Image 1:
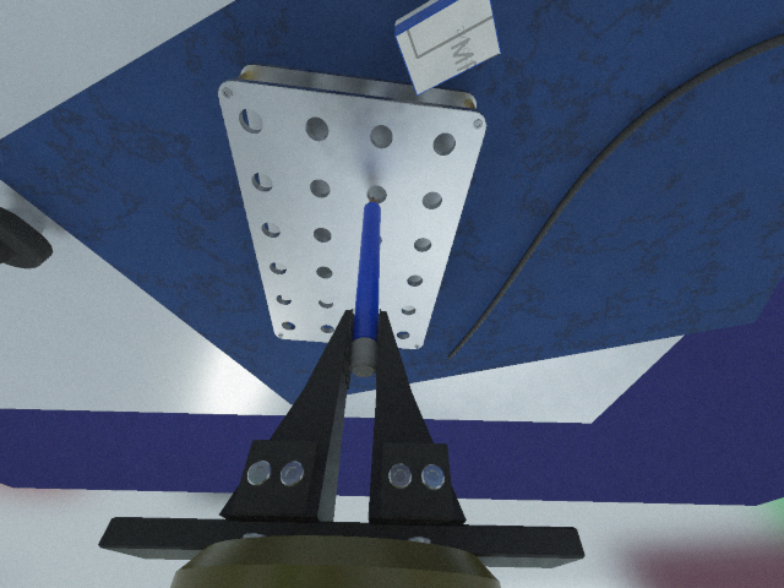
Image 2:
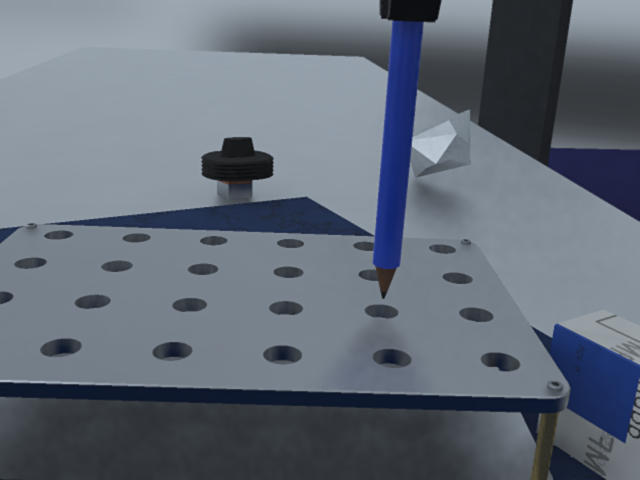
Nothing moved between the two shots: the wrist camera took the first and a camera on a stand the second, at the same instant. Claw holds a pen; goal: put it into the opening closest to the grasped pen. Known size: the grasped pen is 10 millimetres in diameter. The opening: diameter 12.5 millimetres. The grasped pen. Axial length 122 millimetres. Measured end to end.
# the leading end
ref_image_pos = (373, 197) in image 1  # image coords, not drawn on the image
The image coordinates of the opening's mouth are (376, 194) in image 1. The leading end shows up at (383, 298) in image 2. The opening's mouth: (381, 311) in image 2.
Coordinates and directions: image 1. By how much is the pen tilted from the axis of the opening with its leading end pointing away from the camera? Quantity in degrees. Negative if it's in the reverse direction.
0

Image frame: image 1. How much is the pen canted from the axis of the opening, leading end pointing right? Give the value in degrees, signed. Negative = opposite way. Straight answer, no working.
-2

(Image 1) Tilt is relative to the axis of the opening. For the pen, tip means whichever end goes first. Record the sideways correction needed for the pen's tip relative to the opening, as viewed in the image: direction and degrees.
Right, 2°

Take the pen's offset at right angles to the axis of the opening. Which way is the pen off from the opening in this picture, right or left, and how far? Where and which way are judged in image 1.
Left, 2 mm

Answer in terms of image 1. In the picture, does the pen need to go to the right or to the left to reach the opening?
It needs to go to the right.
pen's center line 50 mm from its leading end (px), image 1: (370, 247)
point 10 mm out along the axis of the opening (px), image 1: (375, 203)
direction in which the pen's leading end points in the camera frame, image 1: [-0.01, -0.71, 0.70]
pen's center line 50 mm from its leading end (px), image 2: (395, 166)
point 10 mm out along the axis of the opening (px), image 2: (383, 286)
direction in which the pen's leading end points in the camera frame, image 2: [-0.05, 0.93, 0.36]
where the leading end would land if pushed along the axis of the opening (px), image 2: (382, 309)
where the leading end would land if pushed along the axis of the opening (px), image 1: (373, 193)
